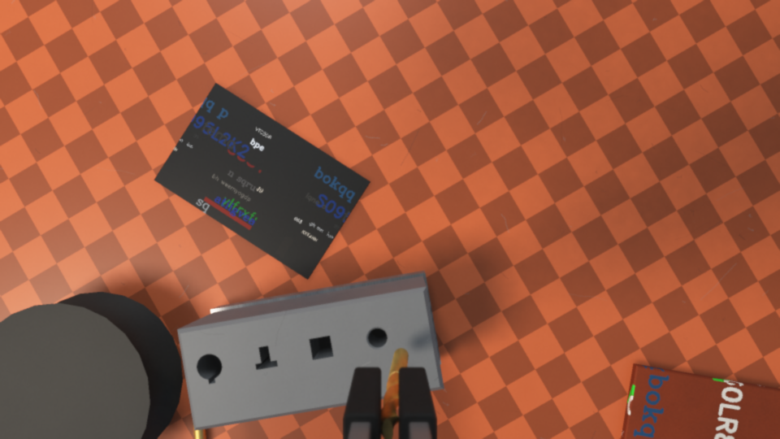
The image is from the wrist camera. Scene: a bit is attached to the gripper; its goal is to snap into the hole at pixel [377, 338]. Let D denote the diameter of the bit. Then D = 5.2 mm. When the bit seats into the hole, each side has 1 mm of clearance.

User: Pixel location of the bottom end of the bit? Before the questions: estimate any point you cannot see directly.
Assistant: (401, 355)
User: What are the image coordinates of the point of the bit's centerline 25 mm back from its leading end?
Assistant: (397, 374)
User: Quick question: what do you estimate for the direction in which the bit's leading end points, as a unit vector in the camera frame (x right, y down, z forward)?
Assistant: [0.06, 0.02, 1.00]
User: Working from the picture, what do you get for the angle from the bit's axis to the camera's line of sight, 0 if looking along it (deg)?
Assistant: 13
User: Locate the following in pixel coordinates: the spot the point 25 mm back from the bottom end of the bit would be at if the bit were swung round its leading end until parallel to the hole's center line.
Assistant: (400, 375)
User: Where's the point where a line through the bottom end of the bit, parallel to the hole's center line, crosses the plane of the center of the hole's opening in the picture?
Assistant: (401, 349)
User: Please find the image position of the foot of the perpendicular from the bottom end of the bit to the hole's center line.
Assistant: (376, 343)
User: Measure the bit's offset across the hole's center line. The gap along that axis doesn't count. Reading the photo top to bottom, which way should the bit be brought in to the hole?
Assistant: Toward the top
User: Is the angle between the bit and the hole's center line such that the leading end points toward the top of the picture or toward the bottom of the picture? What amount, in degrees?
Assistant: 1° down
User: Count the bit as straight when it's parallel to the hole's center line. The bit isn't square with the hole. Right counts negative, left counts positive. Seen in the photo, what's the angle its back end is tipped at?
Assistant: 2°
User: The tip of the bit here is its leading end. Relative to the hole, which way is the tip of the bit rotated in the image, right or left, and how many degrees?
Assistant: Right, 2 degrees
